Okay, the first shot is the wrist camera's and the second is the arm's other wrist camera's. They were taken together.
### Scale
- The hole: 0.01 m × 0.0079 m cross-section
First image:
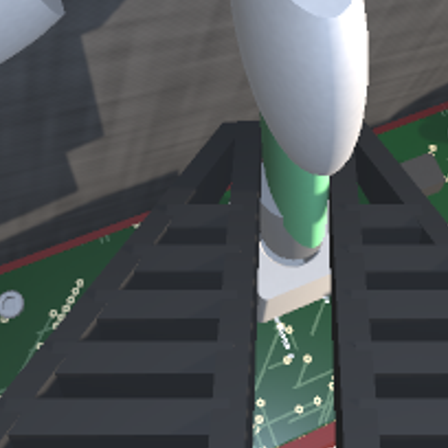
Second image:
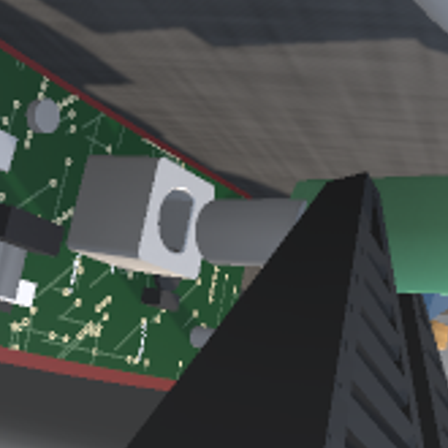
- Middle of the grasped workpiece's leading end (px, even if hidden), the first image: [293, 227]
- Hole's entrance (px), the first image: [290, 232]
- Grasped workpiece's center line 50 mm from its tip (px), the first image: [293, 51]
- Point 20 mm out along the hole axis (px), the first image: [302, 185]
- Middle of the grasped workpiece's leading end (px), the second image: [214, 232]
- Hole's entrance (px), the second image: [179, 220]
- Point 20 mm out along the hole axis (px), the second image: [290, 229]
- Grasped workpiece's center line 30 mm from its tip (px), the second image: [399, 233]
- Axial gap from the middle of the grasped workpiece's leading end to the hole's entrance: 7.6 mm
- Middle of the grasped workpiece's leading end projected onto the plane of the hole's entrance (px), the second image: [174, 228]
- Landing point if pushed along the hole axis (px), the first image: [290, 243]
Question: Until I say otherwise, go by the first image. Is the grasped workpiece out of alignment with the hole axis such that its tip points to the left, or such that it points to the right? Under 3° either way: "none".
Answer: Right
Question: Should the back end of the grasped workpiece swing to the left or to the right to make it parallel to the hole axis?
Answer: Right
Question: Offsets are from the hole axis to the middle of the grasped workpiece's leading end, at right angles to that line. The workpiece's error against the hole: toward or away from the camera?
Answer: Toward
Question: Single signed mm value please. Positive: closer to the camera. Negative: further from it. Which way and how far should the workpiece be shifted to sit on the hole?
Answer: -1.6
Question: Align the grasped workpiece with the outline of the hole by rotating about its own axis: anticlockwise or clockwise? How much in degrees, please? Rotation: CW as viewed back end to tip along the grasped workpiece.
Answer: Anticlockwise, 4°
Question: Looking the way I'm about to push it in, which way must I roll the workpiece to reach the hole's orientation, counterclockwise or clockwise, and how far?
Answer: Counterclockwise, 4°.
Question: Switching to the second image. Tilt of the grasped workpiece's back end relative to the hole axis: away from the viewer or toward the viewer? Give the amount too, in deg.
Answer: Toward, 3°
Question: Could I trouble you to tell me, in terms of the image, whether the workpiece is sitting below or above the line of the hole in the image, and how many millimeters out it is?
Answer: Below, 1.3 mm
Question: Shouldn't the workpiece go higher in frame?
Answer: Yes
